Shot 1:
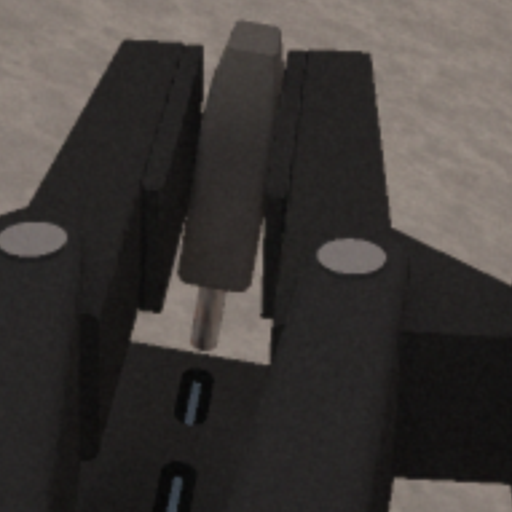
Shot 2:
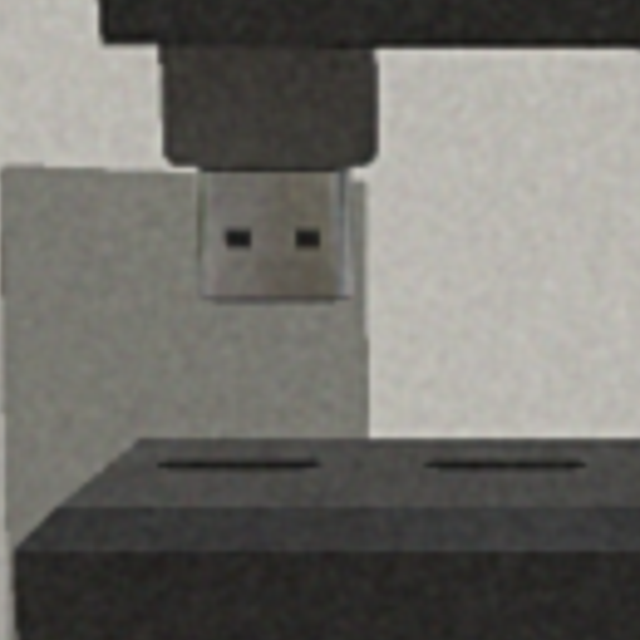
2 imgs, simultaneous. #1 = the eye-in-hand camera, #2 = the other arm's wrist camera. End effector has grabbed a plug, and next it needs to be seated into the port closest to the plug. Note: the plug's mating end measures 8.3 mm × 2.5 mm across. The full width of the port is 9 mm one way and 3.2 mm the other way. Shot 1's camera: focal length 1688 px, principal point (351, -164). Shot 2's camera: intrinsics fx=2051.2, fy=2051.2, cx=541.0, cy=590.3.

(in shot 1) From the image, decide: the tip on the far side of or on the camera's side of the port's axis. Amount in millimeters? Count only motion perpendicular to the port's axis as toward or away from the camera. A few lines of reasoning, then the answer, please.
Shot 1: tip at (206, 327), port at (194, 395)
Shot 2: tip at (277, 299), port at (239, 464)
Let g be the gap along the axis, d the offset away from shot 1's camera, and s the offset to the right in shot 1
s ≈ 0.0 mm
In shot 1 it looks 6.0 mm out along the axis: 0.83 g + 0.56 d = 6.0
In shot 2 it looks 2.3 mm across the axis (right is positive): -0.99 d + 0.14 s = 2.3
Solving: g = 8.8 mm, d = -2.3 mm
So: 2.3 mm to the camera's side
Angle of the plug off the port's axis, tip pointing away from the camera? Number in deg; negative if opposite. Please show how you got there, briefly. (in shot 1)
Tip at (206, 327)
20 mm back along its center line: (240, 129)
If it were straight, that would be at (242, 129)
The difference has a component of 0.0 px away from the camera
At about 5.01 px/mm, that's 0.0 / 5.01 = 0.0 mm
Its rear end leans asin(0.0 / 20) = 0° that way
So: 0
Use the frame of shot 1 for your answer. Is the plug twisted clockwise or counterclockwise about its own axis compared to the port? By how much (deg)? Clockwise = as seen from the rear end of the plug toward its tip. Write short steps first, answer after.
Across its tip, its midline runs from (193, 325) to (220, 329)
Matched to the port, that would run from (193, 325) to (220, 329)
So it's rolled about 0°
So: 0 degrees
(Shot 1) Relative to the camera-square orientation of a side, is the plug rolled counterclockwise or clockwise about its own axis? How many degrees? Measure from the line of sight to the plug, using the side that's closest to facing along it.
1 degree clockwise
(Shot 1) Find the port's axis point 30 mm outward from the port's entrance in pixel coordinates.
(246, 106)
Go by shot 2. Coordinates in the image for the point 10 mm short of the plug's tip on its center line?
(271, 106)
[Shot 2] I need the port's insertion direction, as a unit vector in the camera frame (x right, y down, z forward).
[0.00, 0.97, 0.23]
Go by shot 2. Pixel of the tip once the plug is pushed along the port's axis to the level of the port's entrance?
(282, 464)
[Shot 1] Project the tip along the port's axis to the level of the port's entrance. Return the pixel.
(191, 410)
